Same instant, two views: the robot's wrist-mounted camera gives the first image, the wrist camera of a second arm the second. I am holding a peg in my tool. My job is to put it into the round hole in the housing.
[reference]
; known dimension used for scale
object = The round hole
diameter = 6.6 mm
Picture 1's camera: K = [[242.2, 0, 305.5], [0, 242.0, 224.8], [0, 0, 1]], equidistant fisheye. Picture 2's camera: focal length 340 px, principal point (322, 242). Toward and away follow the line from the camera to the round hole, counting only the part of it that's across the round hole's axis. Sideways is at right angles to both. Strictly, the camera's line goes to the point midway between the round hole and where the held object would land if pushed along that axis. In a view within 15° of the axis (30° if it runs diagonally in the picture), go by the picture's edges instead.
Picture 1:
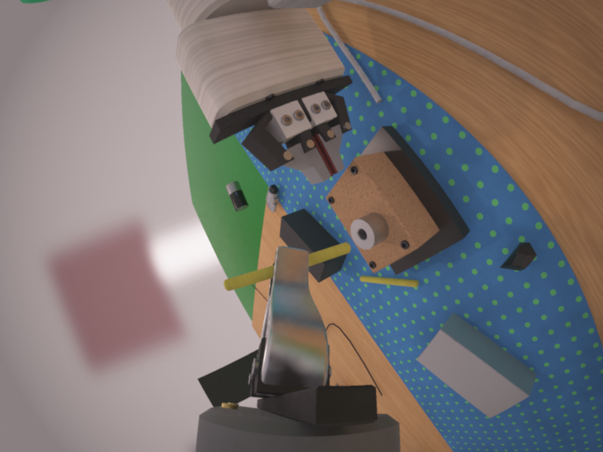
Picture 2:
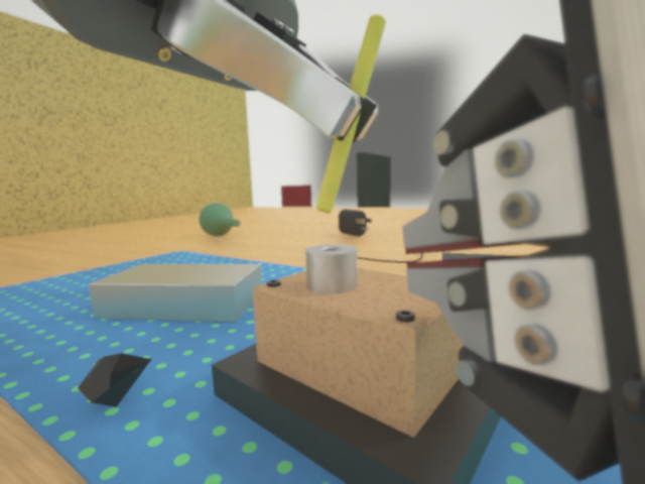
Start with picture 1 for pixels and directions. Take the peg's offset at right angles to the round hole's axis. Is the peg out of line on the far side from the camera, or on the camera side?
On the camera side, 1 mm.
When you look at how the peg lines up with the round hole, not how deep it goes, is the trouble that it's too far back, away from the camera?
No
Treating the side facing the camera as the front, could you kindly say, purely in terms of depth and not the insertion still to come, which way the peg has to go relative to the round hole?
Toward the back
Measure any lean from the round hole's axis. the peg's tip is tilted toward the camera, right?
yes
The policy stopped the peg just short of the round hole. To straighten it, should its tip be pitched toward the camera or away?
Its tip should be pitched away from the camera.
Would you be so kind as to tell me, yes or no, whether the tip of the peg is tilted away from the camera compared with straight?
No
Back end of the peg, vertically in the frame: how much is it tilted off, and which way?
8°, up
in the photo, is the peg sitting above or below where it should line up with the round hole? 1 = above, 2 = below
2
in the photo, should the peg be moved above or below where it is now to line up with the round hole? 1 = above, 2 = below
1
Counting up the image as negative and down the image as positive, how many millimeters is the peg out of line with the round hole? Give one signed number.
+3 mm
